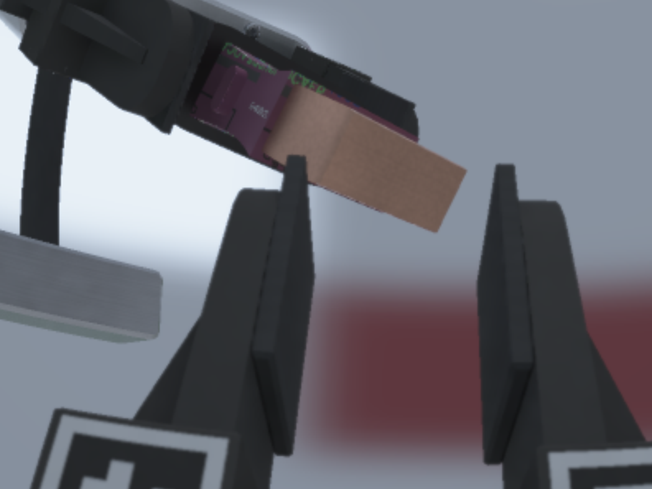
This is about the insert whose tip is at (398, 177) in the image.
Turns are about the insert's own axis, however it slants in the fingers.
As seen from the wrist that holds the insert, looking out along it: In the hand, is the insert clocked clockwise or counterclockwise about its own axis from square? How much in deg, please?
Counterclockwise, 6 deg

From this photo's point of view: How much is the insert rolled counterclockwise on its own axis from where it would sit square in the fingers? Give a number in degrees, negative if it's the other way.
-6

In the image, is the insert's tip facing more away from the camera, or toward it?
Toward

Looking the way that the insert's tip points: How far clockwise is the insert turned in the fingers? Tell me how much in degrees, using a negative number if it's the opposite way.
-6
